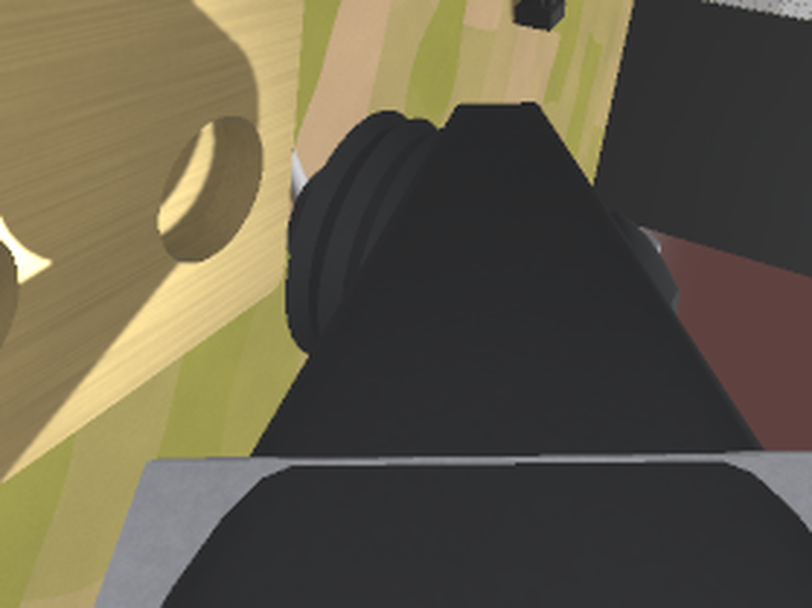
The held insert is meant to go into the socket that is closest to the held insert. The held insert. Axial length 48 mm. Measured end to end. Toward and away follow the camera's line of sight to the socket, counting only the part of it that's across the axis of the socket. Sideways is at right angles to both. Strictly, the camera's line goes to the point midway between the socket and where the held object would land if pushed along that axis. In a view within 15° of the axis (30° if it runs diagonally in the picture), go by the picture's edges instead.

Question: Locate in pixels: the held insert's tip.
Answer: [317, 215]
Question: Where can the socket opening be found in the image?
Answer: [215, 188]
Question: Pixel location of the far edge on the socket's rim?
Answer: [254, 202]
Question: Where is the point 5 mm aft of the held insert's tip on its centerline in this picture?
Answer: [348, 225]
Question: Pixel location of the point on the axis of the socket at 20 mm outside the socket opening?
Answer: [334, 230]
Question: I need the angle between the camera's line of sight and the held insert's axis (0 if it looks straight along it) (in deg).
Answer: 61 degrees
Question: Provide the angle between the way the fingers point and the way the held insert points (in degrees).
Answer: 65 degrees
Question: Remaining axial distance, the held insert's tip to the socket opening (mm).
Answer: 15.4 mm
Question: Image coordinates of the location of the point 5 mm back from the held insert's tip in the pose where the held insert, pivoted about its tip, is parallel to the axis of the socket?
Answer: [348, 225]
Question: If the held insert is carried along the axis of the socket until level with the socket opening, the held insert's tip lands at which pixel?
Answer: [228, 184]
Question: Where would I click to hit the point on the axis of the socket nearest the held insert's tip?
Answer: [305, 220]
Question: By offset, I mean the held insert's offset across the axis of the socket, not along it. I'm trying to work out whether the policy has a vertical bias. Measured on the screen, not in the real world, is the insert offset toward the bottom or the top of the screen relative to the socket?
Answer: Top
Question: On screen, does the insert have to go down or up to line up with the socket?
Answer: Down
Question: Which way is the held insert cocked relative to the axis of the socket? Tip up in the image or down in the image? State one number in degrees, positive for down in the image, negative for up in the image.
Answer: 0
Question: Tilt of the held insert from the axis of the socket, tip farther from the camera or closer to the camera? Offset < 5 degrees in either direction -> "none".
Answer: none
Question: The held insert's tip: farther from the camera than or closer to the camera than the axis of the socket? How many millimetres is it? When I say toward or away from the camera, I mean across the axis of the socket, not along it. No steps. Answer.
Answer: farther, 2.6 mm
